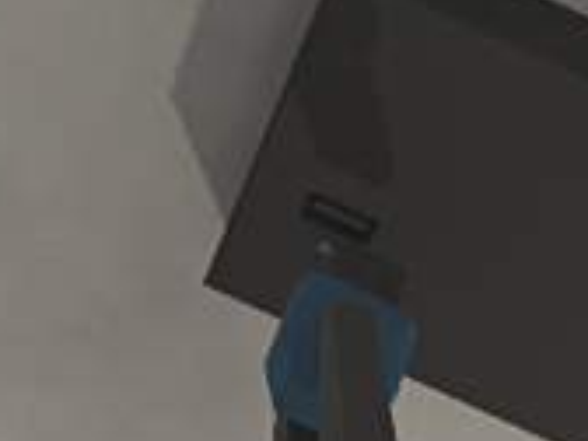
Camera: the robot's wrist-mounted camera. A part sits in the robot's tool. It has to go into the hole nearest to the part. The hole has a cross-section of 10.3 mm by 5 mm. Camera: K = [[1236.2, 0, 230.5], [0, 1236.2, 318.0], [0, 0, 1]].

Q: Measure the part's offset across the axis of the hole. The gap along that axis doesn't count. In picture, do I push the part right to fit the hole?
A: No

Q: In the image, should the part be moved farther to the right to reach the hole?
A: No
